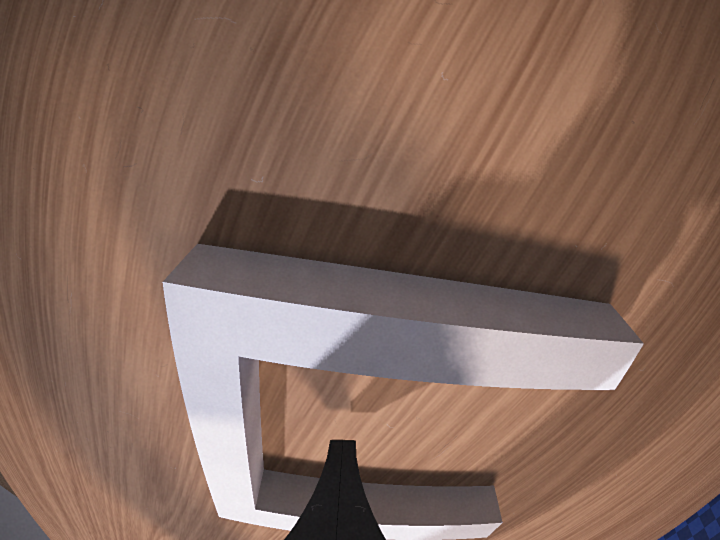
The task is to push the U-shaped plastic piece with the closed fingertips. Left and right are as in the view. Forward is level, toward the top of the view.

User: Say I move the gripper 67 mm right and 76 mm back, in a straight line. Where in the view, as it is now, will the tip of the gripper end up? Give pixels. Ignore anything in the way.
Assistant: (472, 516)

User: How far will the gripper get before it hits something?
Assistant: About 73 mm

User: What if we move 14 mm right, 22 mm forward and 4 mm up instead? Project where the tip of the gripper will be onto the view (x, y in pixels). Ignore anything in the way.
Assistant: (384, 415)

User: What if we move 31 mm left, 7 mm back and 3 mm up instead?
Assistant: (266, 454)

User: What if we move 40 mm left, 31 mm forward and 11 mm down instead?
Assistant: (232, 360)
